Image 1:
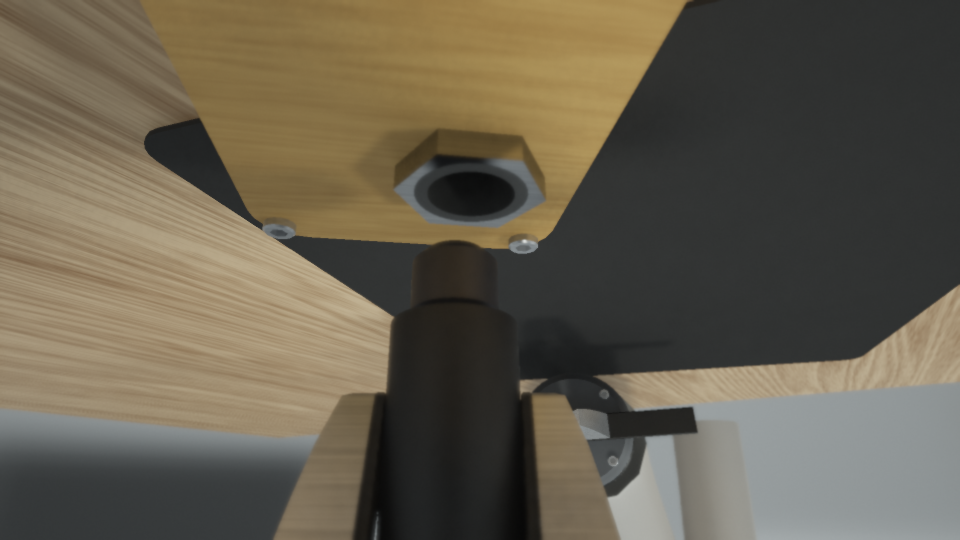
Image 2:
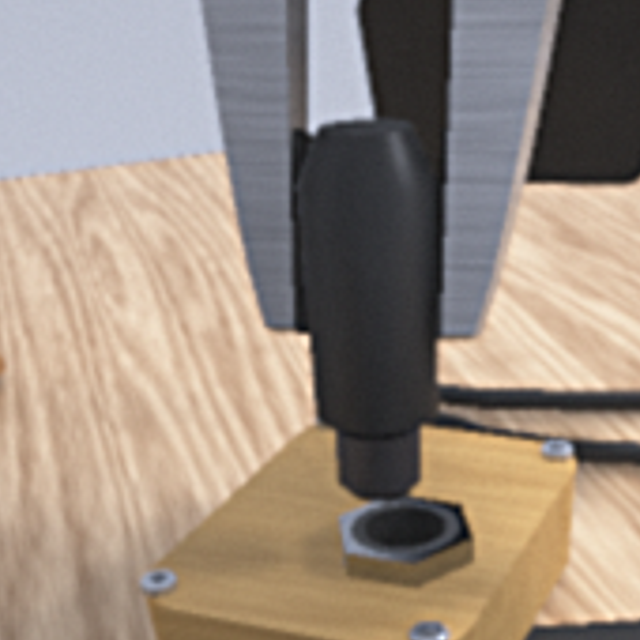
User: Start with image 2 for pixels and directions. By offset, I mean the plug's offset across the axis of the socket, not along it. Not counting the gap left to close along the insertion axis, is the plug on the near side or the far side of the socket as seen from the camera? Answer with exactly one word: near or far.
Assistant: near
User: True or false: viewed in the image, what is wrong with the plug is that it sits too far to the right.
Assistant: False
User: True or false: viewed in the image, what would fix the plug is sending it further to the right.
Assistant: True
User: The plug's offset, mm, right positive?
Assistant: -4 mm
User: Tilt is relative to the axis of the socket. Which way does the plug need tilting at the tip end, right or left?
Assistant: Right
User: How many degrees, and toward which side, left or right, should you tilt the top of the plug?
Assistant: 2 degrees, left
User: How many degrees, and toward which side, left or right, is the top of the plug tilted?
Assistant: 2 degrees, right
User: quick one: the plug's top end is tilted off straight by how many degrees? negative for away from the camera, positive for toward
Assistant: -3°
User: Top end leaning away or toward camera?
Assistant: away
